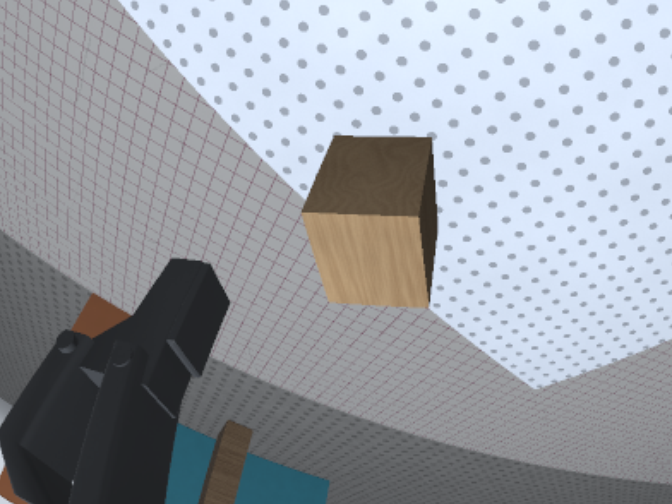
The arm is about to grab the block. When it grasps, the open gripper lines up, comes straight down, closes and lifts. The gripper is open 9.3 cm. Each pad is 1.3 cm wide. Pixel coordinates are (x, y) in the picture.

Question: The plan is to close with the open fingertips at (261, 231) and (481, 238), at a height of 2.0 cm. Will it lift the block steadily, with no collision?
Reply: Yes.
